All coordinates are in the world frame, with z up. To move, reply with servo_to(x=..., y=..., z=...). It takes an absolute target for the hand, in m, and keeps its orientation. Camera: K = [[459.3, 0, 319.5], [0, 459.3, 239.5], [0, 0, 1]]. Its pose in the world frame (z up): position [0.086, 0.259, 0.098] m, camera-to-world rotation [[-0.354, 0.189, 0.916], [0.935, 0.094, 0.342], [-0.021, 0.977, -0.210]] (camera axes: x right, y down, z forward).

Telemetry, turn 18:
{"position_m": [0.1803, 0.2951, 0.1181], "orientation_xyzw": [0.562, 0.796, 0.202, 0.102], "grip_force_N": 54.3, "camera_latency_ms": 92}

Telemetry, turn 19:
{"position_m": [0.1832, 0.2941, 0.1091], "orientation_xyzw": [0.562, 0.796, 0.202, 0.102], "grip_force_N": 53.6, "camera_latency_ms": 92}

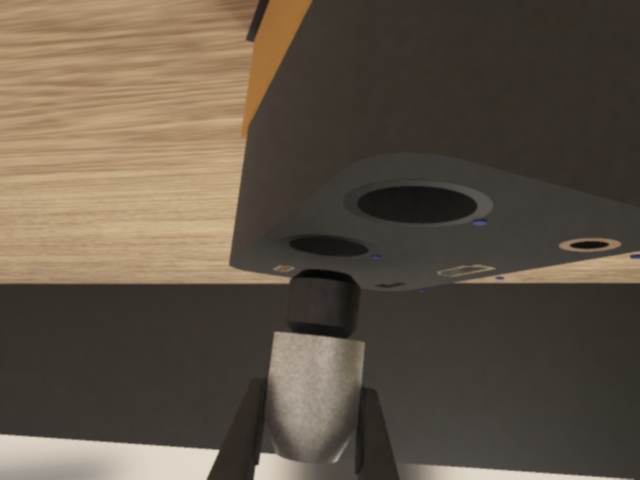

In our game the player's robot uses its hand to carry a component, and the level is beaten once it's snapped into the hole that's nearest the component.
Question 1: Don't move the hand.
servo_to(x=0.1832, y=0.2941, z=0.1091)
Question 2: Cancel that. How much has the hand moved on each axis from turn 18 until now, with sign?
[0.0029, -0.0010, -0.0090]
